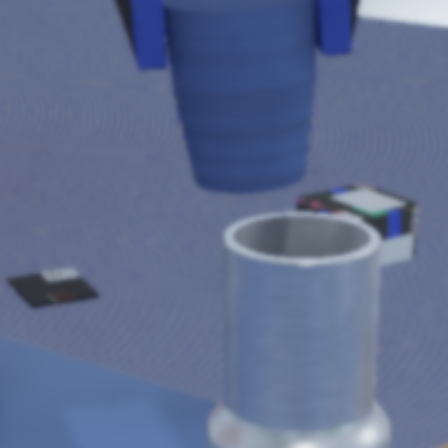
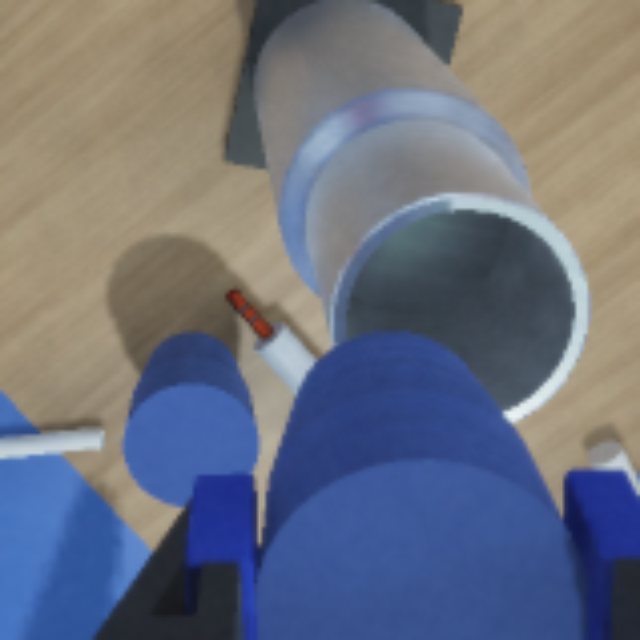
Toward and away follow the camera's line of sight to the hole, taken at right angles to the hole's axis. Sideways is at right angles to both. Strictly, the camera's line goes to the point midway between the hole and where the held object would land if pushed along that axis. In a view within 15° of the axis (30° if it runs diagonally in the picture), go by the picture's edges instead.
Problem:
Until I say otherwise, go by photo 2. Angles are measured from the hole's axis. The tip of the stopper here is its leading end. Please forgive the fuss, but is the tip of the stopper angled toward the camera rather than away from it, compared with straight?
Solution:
No
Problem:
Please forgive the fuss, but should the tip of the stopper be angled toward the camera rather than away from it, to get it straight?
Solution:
Yes
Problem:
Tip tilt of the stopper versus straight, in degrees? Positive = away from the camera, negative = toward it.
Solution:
+2°
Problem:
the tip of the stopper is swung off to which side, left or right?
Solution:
right
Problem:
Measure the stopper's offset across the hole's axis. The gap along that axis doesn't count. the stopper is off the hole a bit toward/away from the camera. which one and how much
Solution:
away, 1.7 mm
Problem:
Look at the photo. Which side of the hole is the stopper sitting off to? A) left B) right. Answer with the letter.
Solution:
A
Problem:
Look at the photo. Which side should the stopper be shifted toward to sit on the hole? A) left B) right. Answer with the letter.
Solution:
B
